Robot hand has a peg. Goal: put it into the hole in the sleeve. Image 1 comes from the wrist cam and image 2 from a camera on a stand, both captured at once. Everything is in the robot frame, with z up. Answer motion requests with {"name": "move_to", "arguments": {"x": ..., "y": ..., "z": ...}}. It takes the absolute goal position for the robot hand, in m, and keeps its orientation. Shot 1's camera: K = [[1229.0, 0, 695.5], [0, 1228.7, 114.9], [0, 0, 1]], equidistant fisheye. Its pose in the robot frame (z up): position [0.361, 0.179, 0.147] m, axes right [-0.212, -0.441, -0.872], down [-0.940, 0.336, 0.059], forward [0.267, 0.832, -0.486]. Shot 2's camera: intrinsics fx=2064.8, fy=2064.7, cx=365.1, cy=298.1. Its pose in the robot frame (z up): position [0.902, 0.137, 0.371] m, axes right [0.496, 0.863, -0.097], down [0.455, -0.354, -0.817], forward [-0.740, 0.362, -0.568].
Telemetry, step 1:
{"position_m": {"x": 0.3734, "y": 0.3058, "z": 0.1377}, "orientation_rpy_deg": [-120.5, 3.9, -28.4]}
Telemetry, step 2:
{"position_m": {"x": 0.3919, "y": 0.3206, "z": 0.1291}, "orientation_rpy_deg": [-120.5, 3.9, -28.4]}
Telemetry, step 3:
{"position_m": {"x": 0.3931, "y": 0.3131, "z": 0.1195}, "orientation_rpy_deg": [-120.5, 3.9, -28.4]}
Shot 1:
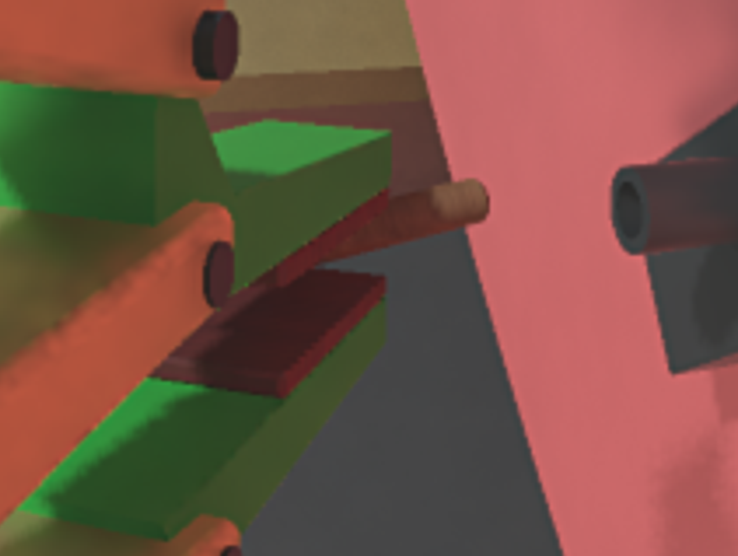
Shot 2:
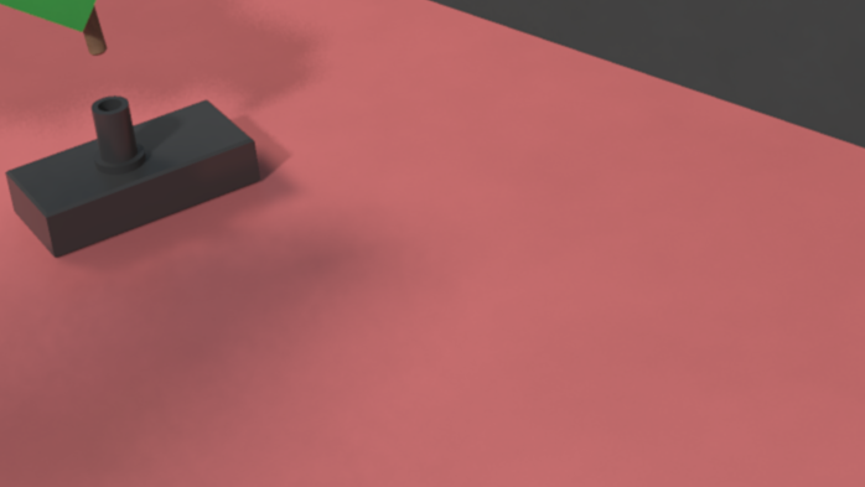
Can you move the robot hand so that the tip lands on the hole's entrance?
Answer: {"name": "move_to", "arguments": {"x": 0.3902, "y": 0.3143, "z": 0.1007}}

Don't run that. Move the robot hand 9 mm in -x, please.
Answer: {"name": "move_to", "arguments": {"x": 0.3841, "y": 0.3131, "z": 0.1195}}

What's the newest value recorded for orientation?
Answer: [-120.5, 3.9, -28.4]

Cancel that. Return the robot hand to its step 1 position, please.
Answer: {"name": "move_to", "arguments": {"x": 0.3734, "y": 0.3058, "z": 0.1377}}
